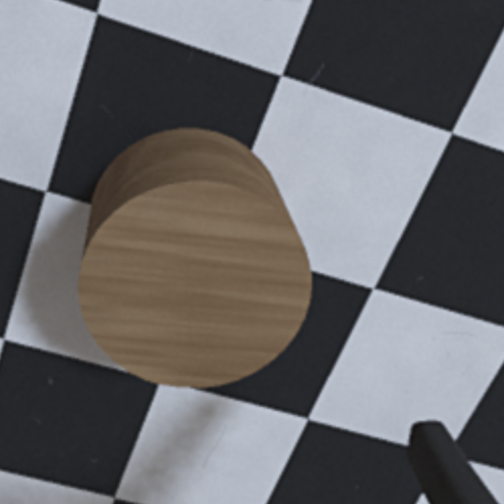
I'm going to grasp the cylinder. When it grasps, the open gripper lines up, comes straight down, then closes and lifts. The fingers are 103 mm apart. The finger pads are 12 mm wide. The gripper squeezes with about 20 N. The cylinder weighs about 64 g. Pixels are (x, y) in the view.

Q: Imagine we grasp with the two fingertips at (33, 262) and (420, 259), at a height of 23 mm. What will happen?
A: It's held firmly, and lifts cleanly.
